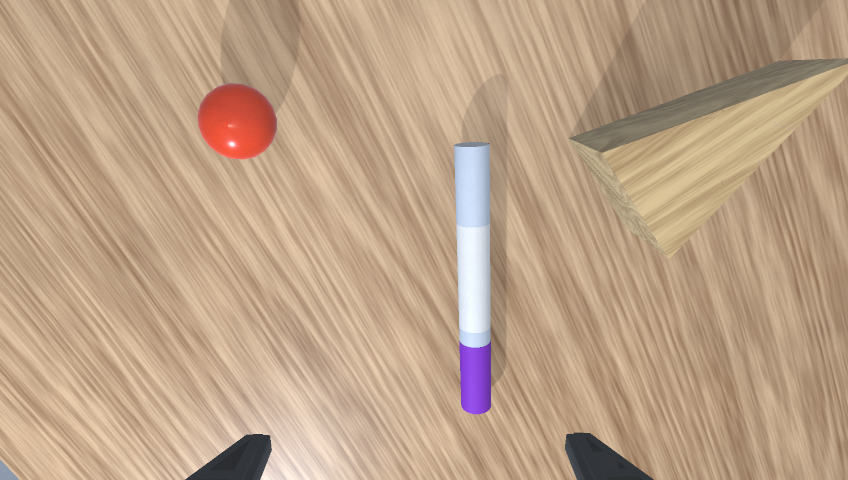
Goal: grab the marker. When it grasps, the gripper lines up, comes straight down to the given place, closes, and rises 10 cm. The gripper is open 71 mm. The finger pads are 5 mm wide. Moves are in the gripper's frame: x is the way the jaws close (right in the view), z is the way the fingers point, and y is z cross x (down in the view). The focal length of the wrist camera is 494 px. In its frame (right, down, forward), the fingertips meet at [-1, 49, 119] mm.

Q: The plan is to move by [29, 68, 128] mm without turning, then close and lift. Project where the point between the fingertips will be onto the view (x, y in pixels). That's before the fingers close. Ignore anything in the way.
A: [473, 375]

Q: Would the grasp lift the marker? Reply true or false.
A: true

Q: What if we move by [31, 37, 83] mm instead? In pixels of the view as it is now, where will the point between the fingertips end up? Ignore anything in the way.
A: [491, 373]

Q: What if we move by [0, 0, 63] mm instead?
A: [418, 318]

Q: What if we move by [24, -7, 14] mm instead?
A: [509, 381]
